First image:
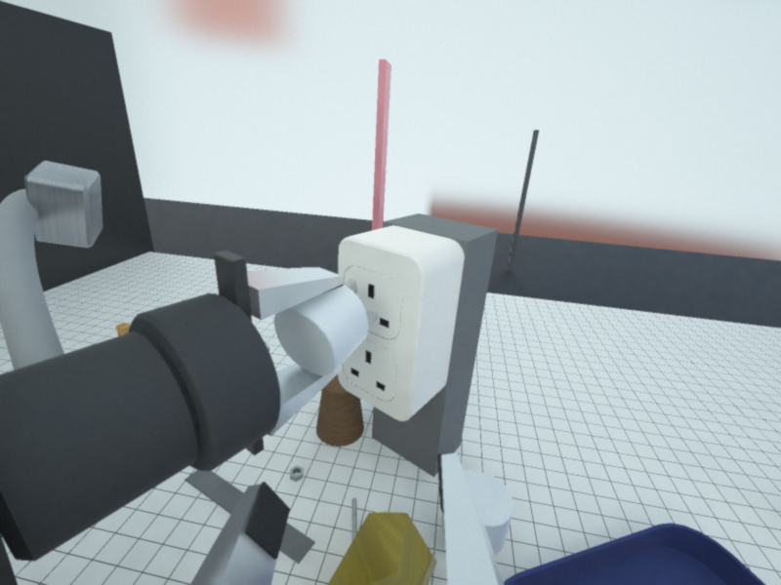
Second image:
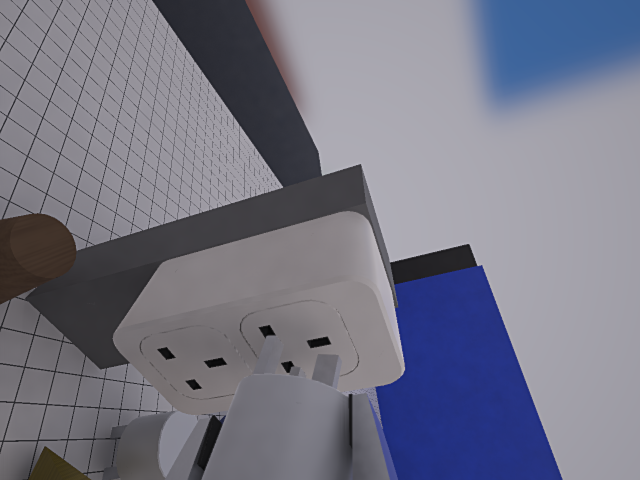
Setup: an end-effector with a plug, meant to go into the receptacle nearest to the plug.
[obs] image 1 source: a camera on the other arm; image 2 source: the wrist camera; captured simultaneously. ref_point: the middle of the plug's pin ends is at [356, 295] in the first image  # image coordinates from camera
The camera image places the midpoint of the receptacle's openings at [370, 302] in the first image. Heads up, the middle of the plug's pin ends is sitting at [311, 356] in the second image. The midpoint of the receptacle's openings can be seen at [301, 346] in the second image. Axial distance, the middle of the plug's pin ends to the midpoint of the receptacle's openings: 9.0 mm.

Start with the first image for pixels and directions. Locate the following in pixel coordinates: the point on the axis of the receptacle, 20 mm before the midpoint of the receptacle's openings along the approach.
[347, 313]
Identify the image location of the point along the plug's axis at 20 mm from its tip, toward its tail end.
[335, 314]
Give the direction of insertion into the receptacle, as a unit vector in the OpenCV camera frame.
[0.61, -0.28, 0.74]
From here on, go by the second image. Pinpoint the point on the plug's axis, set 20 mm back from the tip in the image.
[296, 412]
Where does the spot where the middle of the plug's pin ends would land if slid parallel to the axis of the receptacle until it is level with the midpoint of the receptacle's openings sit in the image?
[312, 336]
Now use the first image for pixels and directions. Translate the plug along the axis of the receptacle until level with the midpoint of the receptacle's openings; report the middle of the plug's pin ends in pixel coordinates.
[366, 291]
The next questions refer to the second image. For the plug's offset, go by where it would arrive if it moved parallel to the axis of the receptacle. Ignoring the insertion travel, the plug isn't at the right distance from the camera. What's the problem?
It's too close to the camera.
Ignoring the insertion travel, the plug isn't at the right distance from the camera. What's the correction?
Move it farther from the camera.
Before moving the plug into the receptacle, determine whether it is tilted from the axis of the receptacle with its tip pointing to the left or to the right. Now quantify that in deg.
9° right
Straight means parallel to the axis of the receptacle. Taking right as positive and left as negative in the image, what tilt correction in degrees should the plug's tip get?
-9°
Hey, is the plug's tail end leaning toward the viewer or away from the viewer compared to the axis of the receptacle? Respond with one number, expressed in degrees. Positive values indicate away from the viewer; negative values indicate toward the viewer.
12
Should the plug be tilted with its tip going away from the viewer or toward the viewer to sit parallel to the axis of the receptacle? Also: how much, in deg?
12° away
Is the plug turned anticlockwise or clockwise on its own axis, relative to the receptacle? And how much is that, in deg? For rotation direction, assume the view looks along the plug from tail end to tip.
0°
